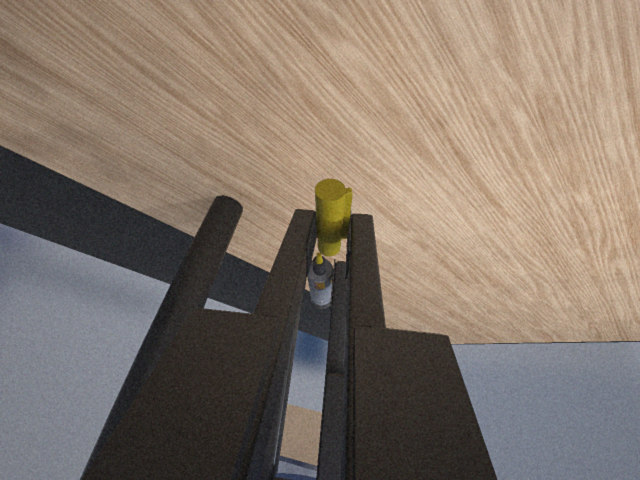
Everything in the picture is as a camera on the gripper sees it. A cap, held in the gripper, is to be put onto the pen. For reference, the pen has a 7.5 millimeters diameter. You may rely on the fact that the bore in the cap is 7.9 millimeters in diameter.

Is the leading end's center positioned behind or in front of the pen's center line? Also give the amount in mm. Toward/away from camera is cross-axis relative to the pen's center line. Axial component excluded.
2.3 mm in front
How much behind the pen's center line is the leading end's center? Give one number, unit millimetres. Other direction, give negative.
-2.3
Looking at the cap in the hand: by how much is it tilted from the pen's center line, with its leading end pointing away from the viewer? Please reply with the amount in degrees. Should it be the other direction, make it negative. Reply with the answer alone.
-3
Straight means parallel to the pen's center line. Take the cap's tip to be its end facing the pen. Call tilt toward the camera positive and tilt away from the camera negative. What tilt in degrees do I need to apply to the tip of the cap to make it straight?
-3°
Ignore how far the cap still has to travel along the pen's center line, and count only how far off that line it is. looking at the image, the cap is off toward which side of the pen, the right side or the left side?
the right side
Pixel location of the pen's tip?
[318, 254]
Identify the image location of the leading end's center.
[329, 247]
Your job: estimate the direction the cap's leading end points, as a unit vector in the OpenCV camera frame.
[0.01, 0.56, 0.83]
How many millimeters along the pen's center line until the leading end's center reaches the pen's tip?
11.6 mm
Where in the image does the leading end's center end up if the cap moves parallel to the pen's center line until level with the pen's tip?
[329, 258]
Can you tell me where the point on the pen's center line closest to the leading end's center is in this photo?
[318, 242]
